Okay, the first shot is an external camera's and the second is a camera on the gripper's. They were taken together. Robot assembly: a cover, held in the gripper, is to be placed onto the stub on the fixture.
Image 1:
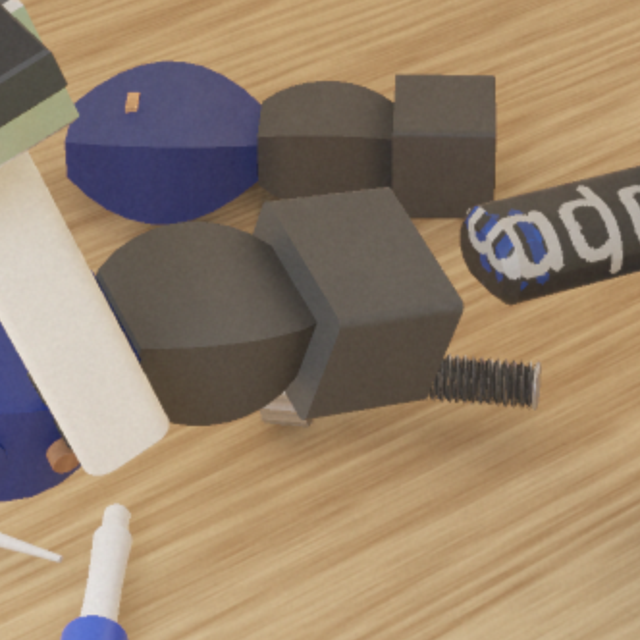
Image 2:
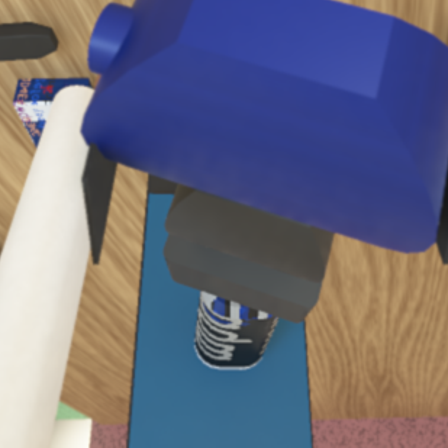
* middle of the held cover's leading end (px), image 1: x=407, y=293
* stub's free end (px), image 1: x=481, y=258
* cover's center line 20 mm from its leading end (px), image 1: x=300, y=308
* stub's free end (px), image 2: x=245, y=283
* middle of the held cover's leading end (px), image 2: x=250, y=247
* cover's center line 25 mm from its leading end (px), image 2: x=255, y=217
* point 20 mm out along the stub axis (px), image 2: x=254, y=250
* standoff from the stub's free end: 13.8 mm
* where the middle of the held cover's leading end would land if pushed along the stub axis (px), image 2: x=244, y=270
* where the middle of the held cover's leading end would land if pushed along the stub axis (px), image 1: x=481, y=274
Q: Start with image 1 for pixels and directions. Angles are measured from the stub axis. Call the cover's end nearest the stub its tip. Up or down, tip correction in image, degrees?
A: Up 5°
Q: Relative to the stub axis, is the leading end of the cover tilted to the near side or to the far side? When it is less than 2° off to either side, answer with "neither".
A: far side
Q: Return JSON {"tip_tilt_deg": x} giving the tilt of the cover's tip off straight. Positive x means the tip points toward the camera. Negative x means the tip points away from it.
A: {"tip_tilt_deg": -8}
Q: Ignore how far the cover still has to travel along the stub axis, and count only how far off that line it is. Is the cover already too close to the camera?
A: No
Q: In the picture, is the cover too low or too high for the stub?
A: It's too low in the picture.
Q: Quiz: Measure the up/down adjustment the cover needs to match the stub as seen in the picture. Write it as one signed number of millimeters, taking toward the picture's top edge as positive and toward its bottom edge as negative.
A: +2.5 mm
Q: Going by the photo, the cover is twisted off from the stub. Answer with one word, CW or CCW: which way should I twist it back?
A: CCW
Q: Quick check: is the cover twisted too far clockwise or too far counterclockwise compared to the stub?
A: clockwise
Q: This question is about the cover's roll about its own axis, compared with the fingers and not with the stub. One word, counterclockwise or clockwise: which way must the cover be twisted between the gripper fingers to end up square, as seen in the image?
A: counterclockwise
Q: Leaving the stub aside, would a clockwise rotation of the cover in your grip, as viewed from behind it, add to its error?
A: Yes
